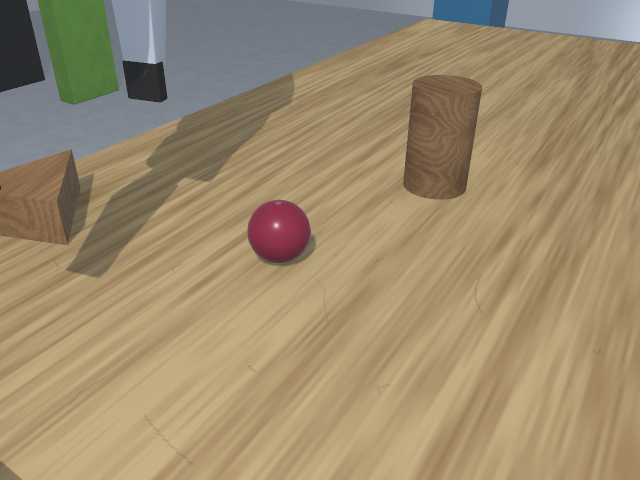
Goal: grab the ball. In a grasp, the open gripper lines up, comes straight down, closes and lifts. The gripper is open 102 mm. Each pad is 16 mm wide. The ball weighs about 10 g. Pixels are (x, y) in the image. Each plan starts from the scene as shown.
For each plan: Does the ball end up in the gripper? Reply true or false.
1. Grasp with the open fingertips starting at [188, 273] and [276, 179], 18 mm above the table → false
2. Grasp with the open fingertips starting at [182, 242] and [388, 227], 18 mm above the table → true
